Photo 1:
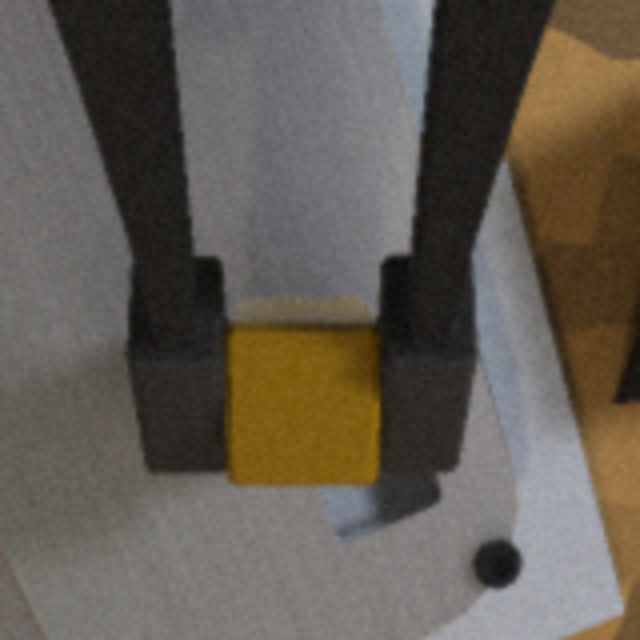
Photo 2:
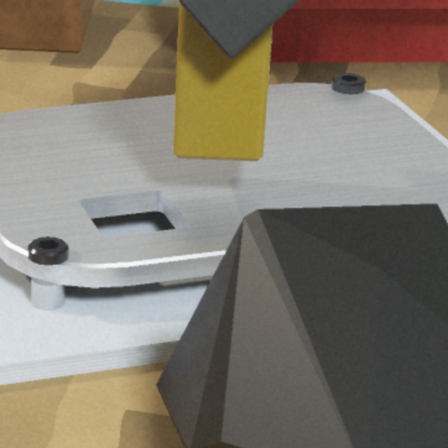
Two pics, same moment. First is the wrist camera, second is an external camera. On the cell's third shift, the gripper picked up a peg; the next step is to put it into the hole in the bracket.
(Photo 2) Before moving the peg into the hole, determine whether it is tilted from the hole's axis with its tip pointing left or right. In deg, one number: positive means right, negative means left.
0
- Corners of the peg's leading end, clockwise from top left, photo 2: (178, 137), (257, 140), (258, 161), (176, 158)
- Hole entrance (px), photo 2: (133, 212)
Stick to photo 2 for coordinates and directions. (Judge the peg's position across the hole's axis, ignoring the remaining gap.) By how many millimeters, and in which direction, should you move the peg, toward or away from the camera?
9.4 mm toward the camera
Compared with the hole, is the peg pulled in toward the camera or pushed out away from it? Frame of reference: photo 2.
Pushed out
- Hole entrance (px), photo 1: (372, 469)
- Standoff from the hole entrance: 7.0 mm
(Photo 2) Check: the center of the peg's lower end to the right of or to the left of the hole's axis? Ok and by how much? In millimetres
Right, 12.5 mm
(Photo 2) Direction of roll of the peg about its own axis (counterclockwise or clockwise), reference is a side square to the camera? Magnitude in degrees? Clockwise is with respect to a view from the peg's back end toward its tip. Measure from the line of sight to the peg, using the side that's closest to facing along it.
Counterclockwise, 1°
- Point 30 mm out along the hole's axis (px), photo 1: (427, 521)
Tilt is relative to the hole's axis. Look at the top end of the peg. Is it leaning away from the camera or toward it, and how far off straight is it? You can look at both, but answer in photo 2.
Away from the camera, 8 degrees
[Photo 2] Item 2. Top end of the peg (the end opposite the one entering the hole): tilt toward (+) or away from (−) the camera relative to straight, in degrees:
-8°
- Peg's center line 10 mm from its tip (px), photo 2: (221, 85)
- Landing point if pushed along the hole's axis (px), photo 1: (293, 359)
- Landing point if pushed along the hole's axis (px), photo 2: (215, 190)
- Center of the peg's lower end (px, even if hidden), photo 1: (301, 365)
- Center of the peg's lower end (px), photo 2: (217, 149)
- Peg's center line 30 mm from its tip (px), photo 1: (301, 403)
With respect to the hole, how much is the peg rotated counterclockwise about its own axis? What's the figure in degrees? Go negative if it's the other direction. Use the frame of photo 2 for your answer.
-21
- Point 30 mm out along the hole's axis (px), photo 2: (140, 22)
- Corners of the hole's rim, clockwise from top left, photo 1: (297, 435), (408, 387), (445, 501), (338, 547)
